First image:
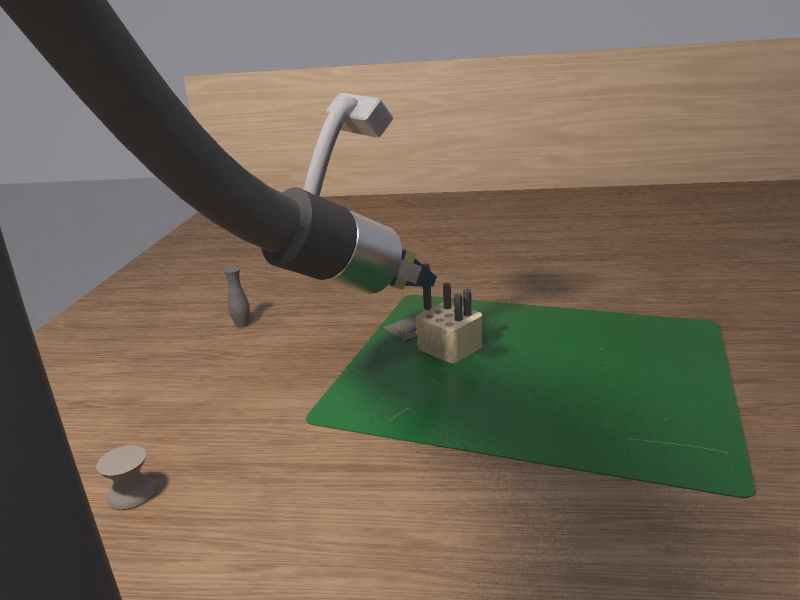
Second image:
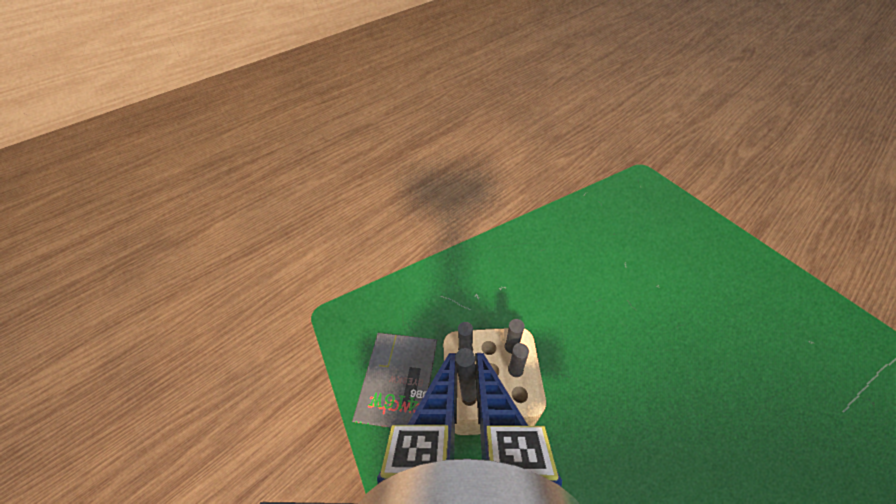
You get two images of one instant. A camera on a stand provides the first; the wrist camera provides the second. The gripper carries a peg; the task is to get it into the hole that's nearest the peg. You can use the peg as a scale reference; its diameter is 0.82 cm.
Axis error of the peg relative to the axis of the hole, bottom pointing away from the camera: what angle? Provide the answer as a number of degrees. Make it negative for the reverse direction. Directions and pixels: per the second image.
-1.3

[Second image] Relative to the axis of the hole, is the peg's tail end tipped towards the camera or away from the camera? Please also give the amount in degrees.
away, 1.3 deg

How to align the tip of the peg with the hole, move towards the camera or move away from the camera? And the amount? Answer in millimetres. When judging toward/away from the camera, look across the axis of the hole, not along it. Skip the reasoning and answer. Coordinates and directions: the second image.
away, 2 mm

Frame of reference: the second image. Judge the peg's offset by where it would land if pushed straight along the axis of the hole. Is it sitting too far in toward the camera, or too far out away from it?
Too far in toward the camera

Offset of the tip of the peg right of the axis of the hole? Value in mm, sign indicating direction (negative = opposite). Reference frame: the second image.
0

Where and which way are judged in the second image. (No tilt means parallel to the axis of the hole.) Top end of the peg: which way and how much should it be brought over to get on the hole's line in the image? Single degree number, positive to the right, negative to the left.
2.0°

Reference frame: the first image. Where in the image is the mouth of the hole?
(429, 316)

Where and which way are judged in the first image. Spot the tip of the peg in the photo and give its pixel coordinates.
(427, 310)

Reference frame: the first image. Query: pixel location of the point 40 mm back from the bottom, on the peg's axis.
(425, 273)

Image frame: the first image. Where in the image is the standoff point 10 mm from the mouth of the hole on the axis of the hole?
(429, 307)

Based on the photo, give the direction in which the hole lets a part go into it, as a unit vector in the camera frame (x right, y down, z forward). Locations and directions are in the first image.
[0.06, 0.90, 0.42]

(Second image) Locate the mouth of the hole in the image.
(469, 397)

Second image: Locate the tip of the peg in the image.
(469, 395)

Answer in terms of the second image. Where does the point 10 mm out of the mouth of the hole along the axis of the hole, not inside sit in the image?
(469, 391)

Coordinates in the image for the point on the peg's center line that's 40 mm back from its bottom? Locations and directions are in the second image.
(465, 365)

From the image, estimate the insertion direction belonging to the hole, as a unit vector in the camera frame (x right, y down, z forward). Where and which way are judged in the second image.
[0.05, 0.63, 0.78]

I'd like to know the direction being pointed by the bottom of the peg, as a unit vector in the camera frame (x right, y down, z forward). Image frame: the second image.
[0.08, 0.64, 0.76]

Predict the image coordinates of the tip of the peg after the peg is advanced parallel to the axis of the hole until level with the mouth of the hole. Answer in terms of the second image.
(469, 400)

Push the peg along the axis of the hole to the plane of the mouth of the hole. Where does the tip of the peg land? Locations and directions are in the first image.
(428, 317)

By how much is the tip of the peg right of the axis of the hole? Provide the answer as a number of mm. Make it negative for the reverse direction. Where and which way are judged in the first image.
-1
